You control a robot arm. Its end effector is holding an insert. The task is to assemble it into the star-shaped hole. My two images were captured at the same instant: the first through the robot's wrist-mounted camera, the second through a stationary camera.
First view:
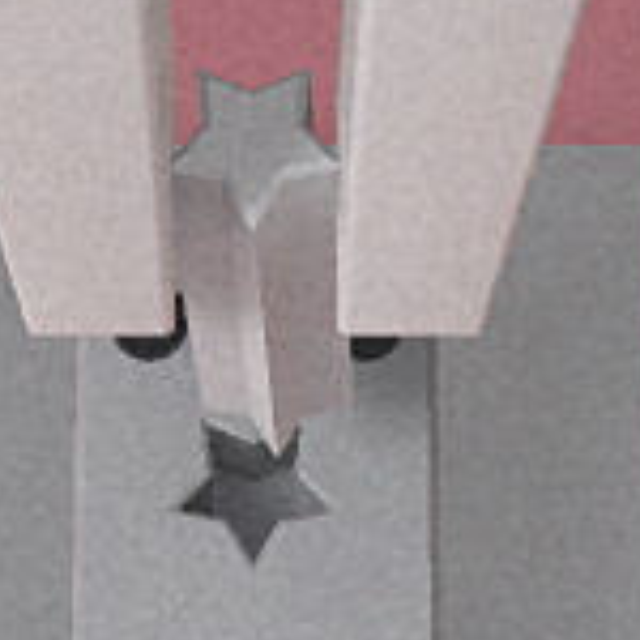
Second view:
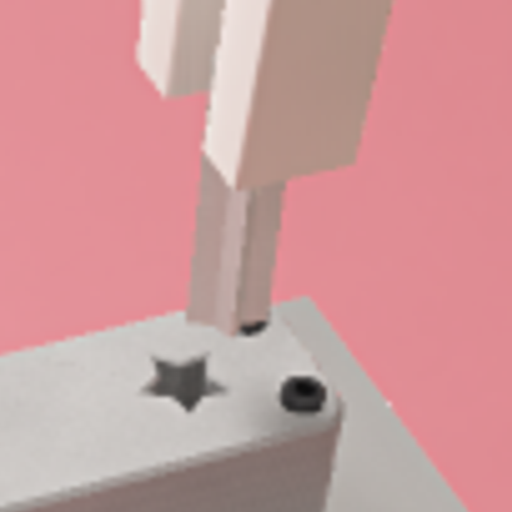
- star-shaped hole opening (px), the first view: (253, 483)
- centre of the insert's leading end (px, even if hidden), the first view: (277, 387)
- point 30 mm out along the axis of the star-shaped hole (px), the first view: (253, 330)
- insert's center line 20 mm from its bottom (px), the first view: (266, 274)
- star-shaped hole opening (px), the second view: (185, 380)
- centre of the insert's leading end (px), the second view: (224, 316)
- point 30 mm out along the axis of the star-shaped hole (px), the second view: (211, 193)
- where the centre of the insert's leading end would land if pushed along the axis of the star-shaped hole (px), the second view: (214, 383)
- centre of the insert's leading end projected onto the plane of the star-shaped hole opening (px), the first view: (276, 441)

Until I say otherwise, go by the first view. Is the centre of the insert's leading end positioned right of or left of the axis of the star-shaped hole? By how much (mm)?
1.7 mm right

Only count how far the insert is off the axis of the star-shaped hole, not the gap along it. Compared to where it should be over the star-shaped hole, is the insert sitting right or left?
right

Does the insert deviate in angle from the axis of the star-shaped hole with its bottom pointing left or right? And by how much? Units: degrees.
2° right

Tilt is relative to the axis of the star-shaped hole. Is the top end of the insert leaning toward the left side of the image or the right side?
Left side

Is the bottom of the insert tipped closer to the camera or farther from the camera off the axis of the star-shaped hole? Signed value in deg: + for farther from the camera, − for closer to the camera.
0
